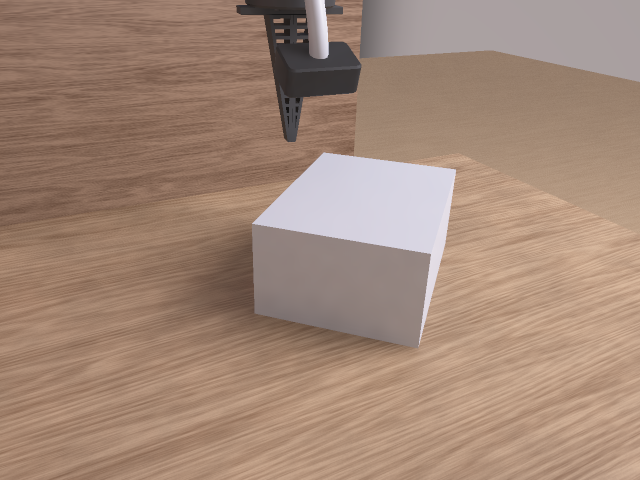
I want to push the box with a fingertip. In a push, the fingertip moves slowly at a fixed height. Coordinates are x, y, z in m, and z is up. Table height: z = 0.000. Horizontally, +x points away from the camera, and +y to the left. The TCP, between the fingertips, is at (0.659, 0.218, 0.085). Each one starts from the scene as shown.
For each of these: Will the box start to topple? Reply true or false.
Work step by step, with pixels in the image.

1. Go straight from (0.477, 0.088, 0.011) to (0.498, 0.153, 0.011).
Center of mass: (363, 235)
Path: (468, 329) to (369, 309)
The push is 0.011 m up, and the edge of the base is 0.070 m past the center of mass.
Tipping takes table friction over about 6.4, and most tables have less.
Answer: false

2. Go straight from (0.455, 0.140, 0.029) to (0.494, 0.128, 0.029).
Center of mass: (363, 235)
Path: (397, 325) to (408, 292)
The push is 0.029 m up, and the edge of the base is 0.089 m past the center of mass.
Tipping takes table friction over about 3.1, and most tables have less.
Answer: false

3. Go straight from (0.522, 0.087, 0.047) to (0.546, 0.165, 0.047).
Center of mass: (363, 235)
Path: (461, 252) to (351, 234)
The push is 0.047 m up, and the edge of the base is 0.062 m past the center of mass.
Tipping takes table friction over about 1.3, and most tables have less.
Answer: false

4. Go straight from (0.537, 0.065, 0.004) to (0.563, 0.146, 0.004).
Center of mass: (363, 235)
Path: (476, 291) to (371, 272)
The push is 0.004 m up, and the edge of the base is 0.060 m past the center of mass.
Tipping takes table friction over about 15.0, and most tables have less.
Answer: false

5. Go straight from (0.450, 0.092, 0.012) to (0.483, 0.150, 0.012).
Center of mass: (363, 235)
Path: (470, 353) to (375, 320)
The push is 0.012 m up, and the edge of the base is 0.086 m past the center of mass.
Tipping takes table friction over about 7.2, and most tables have less.
Answer: false

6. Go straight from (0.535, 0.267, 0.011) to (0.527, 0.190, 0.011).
Center of mass: (363, 235)
Path: (218, 279) to (318, 287)
The push is 0.011 m up, and the edge of the base is 0.070 m past the center of mass.
Tipping takes table friction over about 6.4, and most tables have less.
Answer: false
